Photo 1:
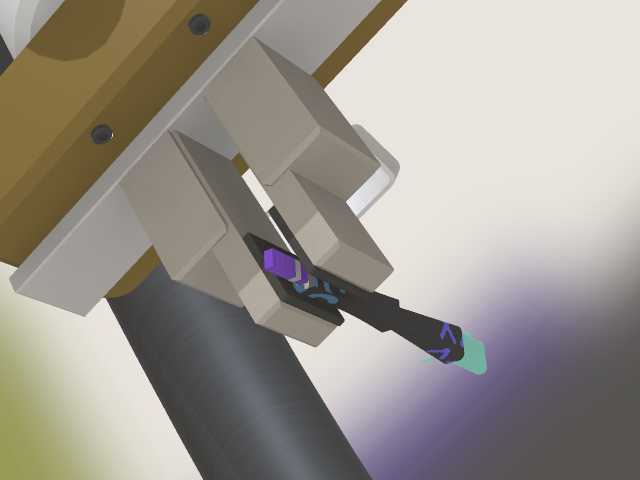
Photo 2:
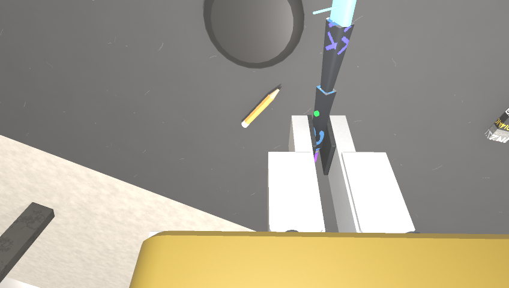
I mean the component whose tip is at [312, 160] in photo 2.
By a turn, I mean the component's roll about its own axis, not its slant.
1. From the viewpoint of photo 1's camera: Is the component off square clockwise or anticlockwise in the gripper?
clockwise
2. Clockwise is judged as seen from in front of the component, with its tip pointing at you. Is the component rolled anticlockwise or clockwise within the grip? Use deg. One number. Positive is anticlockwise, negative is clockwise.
-28
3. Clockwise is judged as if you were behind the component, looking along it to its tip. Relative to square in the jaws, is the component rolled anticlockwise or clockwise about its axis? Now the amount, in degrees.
28 deg anticlockwise
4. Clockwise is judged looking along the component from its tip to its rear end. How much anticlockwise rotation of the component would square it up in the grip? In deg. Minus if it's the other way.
28
